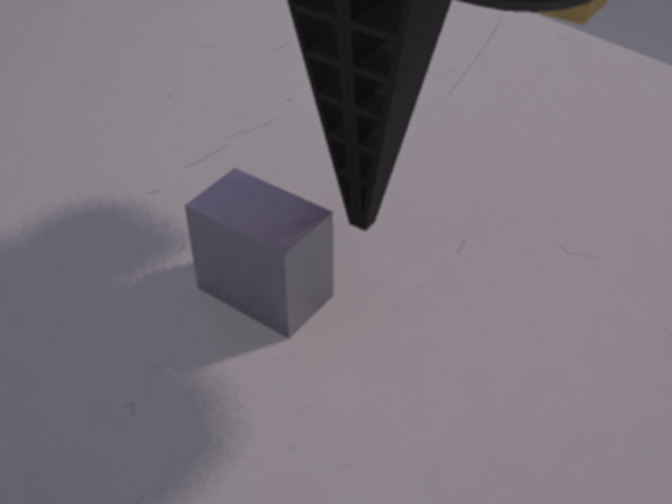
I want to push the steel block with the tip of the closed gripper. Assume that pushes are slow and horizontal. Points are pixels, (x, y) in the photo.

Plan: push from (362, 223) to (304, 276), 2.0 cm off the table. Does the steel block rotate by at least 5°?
Yes.
